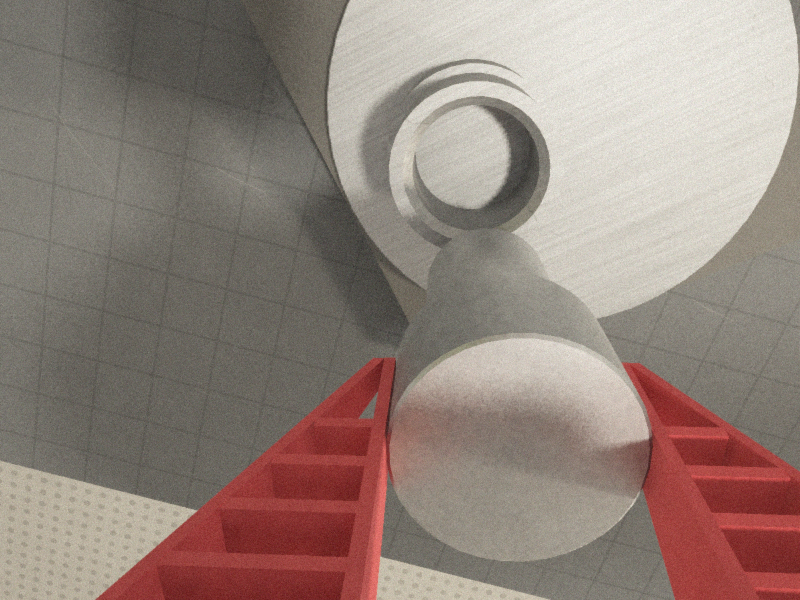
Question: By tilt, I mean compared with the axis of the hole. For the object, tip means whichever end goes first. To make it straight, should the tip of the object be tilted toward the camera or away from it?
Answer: The tip should be tilted 2° toward the camera.
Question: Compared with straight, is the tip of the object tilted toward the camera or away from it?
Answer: The tip is tilted 2° away from the camera.
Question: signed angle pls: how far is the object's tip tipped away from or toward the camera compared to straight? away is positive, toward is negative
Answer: +2°
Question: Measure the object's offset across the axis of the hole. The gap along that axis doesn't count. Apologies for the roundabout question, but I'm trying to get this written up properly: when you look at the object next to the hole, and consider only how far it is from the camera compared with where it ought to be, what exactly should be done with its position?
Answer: Move it closer to the camera
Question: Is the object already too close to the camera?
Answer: No
